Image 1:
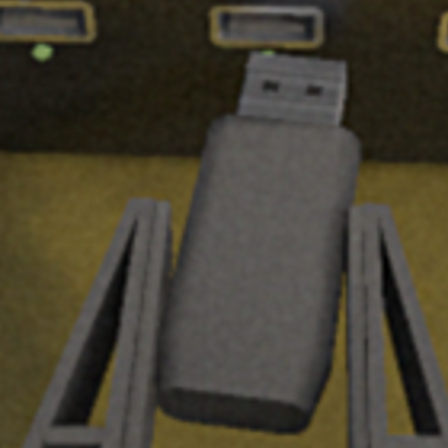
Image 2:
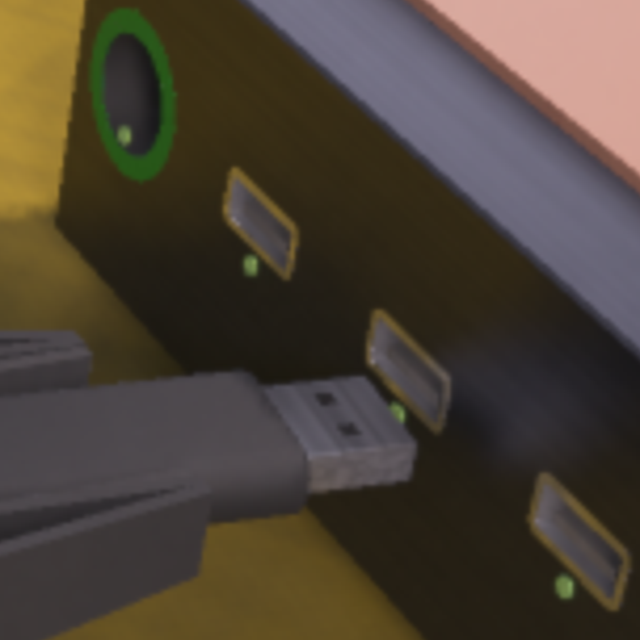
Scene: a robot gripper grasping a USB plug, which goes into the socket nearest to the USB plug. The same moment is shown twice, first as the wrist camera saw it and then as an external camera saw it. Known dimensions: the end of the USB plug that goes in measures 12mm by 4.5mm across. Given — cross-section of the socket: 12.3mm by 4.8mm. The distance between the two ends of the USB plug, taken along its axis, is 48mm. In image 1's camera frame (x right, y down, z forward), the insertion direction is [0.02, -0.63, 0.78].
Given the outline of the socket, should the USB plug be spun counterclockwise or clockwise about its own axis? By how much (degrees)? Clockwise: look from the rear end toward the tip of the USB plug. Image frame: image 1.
0 deg

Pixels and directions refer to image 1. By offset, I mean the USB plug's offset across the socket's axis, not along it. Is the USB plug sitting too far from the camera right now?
Yes

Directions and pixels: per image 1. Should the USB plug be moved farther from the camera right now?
No

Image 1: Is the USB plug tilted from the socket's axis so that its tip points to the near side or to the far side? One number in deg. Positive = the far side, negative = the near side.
-1

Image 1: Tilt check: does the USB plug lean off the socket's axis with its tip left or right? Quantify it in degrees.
right, 7 deg

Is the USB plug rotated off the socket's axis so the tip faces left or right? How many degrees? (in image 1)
right, 7 deg
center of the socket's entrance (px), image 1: (266, 26)
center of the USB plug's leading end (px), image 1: (298, 69)
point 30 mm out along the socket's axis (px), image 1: (256, 210)
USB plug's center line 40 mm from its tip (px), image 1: (246, 340)
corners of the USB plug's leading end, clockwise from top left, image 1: (251, 51), (346, 61), (345, 86), (251, 76)
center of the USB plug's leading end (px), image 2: (387, 427)
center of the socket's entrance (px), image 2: (407, 370)
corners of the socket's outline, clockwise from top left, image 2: (378, 316), (446, 383), (436, 424), (370, 357)
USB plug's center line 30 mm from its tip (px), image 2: (96, 461)
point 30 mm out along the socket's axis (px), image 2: (135, 418)
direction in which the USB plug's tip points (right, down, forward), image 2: [0.95, -0.09, 0.29]
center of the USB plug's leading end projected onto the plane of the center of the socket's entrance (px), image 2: (424, 420)
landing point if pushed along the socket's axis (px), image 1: (299, 46)

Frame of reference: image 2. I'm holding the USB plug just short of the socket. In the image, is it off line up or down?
down

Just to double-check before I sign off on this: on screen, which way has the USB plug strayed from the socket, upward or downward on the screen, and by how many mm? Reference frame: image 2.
Downward, 5.1 mm
